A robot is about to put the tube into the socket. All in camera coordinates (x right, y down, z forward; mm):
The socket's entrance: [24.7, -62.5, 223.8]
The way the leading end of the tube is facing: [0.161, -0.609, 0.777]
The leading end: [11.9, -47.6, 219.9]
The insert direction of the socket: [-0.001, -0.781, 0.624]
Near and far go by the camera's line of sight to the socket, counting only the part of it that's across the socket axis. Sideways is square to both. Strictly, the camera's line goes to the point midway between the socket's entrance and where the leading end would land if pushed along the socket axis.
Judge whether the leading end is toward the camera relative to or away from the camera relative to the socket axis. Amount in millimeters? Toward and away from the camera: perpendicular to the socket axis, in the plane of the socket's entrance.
away, 4.5 mm

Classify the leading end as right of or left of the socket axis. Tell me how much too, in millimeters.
left, 13.5 mm

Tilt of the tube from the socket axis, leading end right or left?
right

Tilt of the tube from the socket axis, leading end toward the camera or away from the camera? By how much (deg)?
away, 14°
